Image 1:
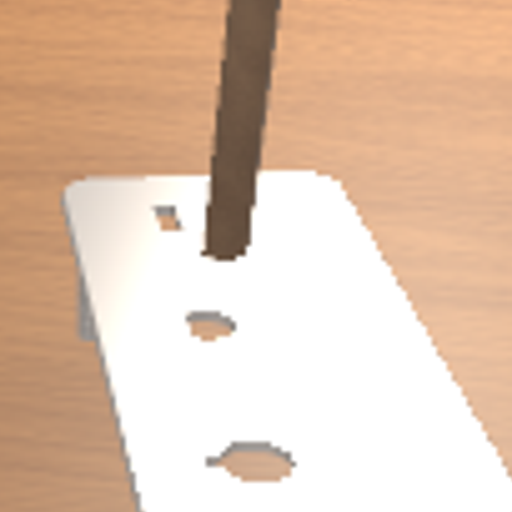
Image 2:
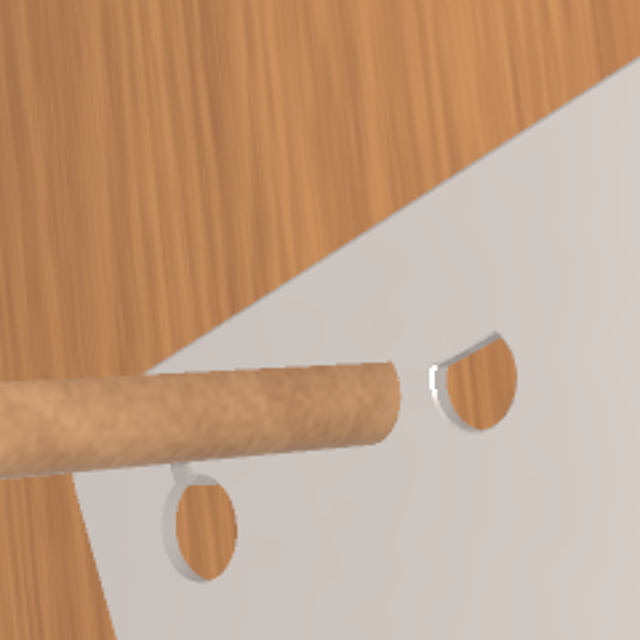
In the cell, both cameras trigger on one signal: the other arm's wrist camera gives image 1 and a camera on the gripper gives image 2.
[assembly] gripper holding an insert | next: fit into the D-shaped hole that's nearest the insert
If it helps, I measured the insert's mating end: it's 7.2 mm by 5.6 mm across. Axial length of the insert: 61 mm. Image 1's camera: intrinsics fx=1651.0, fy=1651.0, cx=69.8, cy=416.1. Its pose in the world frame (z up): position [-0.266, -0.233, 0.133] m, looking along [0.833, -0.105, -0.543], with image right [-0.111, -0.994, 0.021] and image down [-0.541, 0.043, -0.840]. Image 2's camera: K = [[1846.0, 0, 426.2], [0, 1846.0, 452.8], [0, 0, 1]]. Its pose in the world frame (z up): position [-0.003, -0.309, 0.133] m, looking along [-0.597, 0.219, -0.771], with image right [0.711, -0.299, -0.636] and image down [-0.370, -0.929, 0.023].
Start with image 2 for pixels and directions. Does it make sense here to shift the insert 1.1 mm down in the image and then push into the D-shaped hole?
Not yet. That move goes the wrong way. Tilt the insert's back end 3 deg up in the image and 8 deg closer to the camera, pivoting on its tip. Turn it 20 deg counterclockwise, as seen from its back end. Shift the insert 1.1 mm up in the image. Then guide it straight in.
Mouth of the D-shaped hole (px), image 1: [206, 325]
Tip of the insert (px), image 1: [221, 244]
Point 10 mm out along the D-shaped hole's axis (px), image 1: [212, 257]
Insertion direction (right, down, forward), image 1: [-0.02, 0.84, 0.54]
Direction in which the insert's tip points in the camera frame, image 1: [-0.03, 0.75, 0.66]
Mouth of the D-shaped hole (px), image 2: [473, 378]
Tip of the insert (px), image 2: [365, 393]
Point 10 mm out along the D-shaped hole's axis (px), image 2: [384, 377]
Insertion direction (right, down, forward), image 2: [0.64, -0.02, 0.77]
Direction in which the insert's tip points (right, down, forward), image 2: [0.73, -0.07, 0.68]
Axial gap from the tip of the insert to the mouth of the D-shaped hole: 12.0 mm
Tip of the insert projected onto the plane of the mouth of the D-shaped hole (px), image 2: [473, 394]
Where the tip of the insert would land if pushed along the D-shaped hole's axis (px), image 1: [215, 326]
